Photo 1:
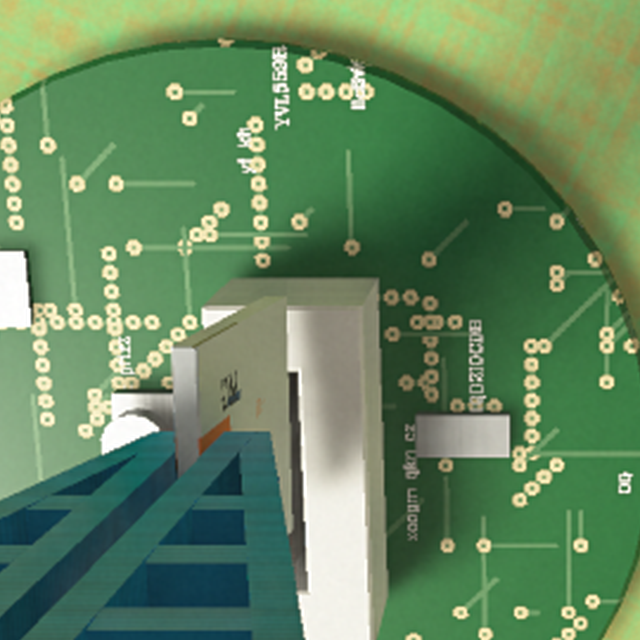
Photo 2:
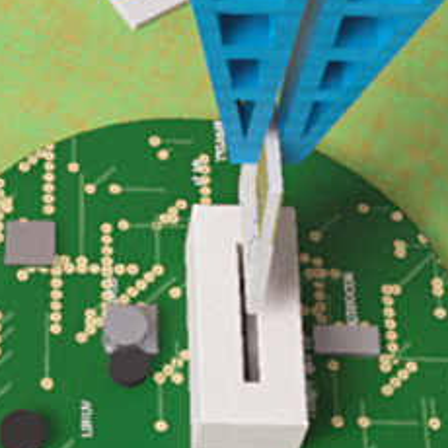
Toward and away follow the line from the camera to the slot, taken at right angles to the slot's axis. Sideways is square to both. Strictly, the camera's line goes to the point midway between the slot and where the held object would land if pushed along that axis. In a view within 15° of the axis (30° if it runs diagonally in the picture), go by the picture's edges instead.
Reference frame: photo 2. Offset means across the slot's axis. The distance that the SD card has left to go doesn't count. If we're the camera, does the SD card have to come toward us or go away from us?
toward us
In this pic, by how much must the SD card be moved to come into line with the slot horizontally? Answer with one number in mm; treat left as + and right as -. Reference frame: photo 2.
-2 mm
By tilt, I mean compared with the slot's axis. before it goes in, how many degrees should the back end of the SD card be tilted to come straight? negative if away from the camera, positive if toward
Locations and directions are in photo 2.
+5.0°
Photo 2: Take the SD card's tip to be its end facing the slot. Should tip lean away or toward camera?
away
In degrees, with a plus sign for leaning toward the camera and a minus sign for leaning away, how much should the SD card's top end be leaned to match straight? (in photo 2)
+5.0°
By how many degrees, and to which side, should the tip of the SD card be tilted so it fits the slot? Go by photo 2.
3.3° to the left
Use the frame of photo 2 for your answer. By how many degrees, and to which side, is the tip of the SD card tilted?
3.3° to the right
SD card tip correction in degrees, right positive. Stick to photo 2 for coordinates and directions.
-3.3
